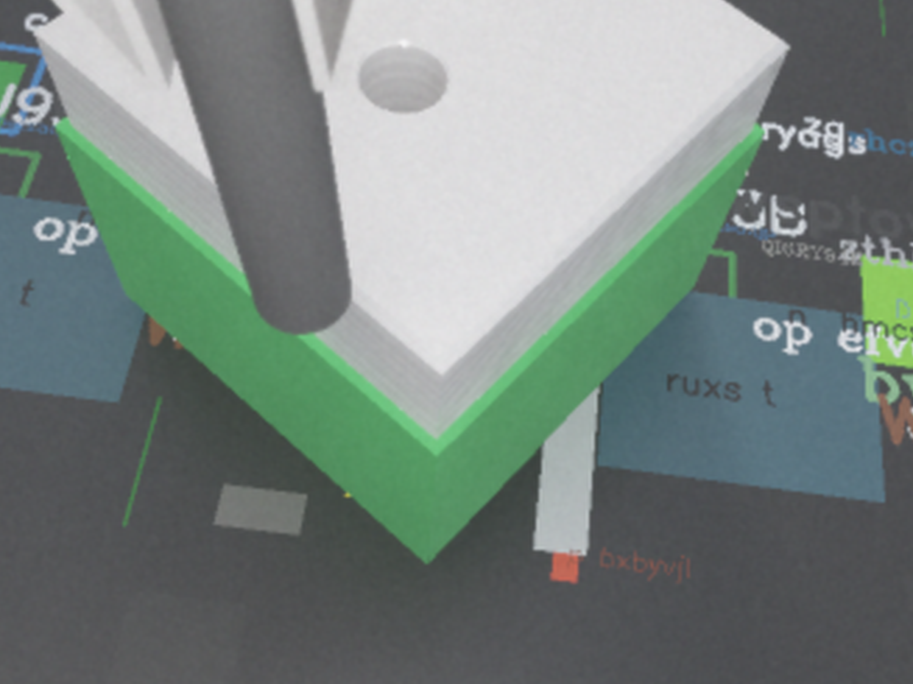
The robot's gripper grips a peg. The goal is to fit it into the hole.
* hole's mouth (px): (403, 76)
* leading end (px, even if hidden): (303, 294)
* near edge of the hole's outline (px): (406, 111)
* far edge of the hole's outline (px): (400, 42)
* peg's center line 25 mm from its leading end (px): (280, 195)
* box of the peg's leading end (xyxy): [259, 257, 346, 332]
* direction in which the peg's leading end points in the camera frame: [-0.08, 0.43, 0.90]
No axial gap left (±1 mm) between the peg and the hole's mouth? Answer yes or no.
yes
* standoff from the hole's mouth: 0.4 mm
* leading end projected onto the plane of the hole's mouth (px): (303, 295)
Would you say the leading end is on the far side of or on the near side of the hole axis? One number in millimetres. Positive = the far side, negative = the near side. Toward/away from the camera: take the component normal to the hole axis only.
-41.5
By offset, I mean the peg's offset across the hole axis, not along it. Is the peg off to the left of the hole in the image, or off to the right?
It's off to the left.
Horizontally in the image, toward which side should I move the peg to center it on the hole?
The right.
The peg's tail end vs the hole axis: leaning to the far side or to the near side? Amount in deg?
1 degree to the near side
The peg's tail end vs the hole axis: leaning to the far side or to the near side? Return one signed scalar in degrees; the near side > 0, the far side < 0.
1
